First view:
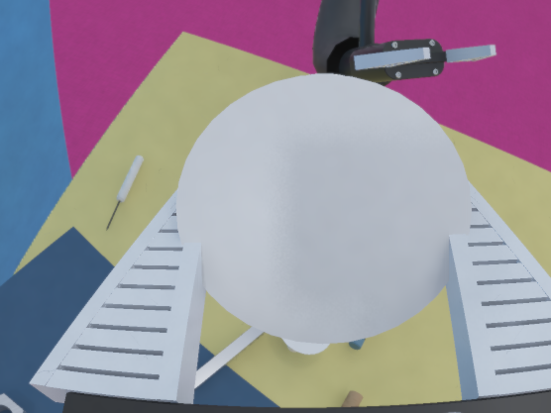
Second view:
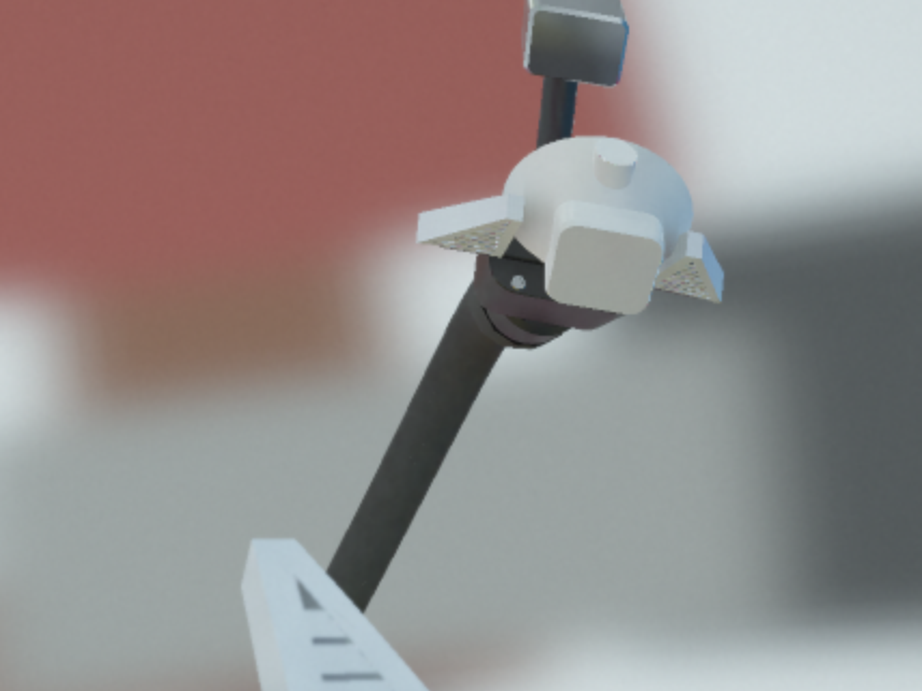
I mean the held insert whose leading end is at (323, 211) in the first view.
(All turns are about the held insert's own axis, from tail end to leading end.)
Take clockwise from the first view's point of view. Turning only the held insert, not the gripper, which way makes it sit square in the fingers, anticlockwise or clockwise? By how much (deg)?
anticlockwise, 2°
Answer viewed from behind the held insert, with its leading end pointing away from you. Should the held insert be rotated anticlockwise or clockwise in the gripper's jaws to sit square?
anticlockwise
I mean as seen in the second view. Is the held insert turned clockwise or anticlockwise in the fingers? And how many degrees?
anticlockwise, 2°
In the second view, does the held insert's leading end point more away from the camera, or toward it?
toward
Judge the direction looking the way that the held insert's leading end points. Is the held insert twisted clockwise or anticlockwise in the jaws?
clockwise
